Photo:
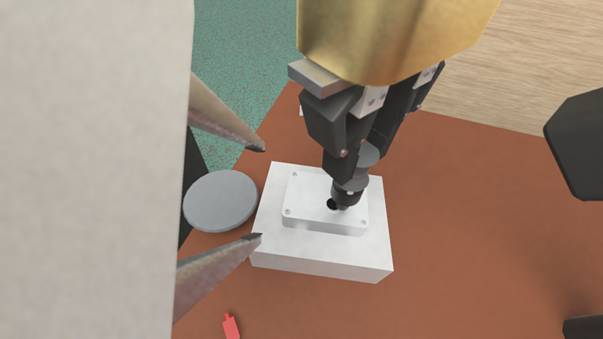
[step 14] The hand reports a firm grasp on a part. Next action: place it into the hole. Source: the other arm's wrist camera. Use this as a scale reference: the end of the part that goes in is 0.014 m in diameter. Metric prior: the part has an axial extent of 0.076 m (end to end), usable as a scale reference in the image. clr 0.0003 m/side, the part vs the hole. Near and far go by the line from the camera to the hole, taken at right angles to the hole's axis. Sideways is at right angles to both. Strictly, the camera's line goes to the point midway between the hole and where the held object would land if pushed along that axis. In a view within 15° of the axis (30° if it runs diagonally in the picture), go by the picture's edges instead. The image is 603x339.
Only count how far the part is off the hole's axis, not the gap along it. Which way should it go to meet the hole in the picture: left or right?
Left

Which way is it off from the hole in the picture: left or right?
Right

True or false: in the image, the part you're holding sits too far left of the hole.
False
